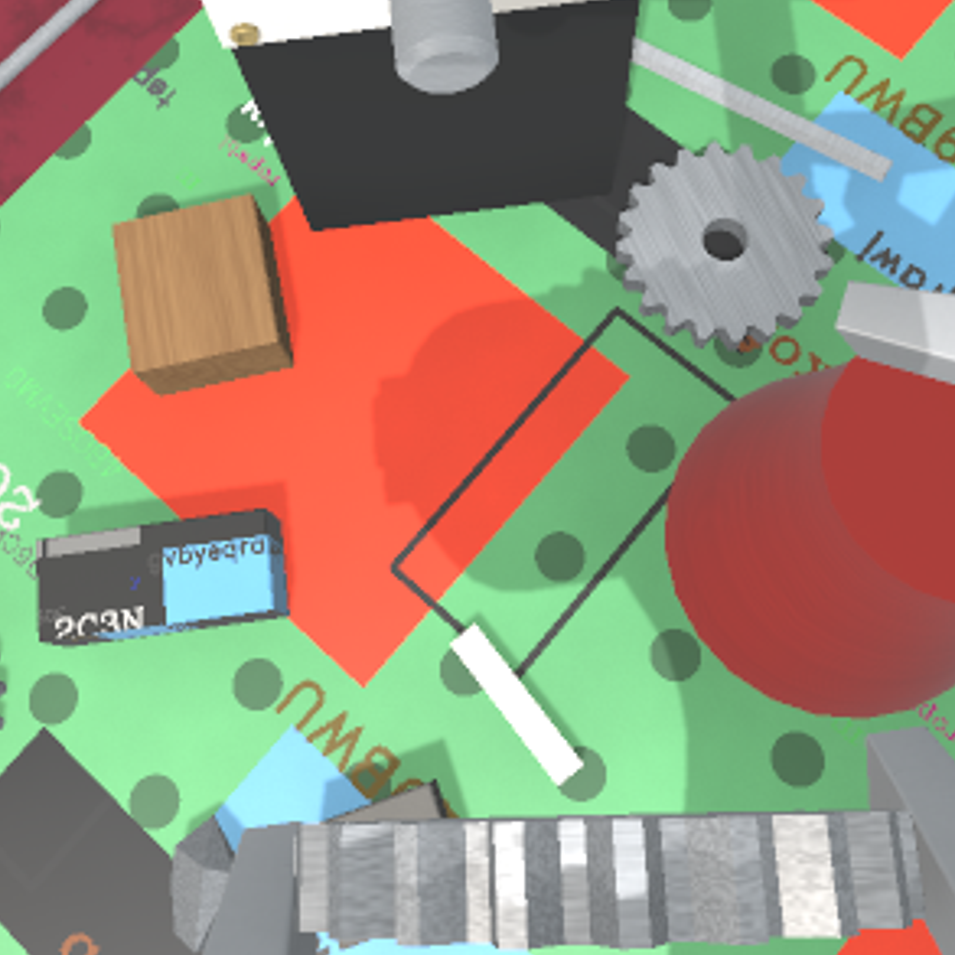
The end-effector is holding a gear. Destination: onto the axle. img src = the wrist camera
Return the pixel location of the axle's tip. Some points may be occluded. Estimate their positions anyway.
(448, 73)
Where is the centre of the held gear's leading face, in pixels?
(595, 816)
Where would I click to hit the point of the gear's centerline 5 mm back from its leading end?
(598, 873)
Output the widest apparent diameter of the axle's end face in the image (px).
79 px
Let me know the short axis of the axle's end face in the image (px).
39 px
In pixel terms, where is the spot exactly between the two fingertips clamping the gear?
(588, 819)
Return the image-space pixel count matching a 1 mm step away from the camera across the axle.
4.3
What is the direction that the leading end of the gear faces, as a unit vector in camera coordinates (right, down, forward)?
[-0.02, -0.93, 0.35]
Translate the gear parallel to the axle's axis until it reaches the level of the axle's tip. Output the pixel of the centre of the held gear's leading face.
(493, 69)
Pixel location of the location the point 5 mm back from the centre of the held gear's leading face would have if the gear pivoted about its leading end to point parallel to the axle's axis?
(603, 873)
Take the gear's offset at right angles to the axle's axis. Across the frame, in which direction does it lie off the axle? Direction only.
right
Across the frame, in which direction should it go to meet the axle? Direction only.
left
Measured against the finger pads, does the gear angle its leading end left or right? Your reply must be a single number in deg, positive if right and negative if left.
7
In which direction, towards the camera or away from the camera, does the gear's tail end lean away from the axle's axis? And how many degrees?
towards, 3 deg
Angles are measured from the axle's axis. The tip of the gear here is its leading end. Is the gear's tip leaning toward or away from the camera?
It's leaning away from the camera.
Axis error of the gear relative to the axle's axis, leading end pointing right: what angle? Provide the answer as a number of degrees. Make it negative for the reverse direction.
5
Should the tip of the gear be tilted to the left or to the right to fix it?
The tip should be tilted to the left.
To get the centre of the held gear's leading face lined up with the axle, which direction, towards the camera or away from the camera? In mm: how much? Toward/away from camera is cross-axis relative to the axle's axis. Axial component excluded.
towards, 0.6 mm
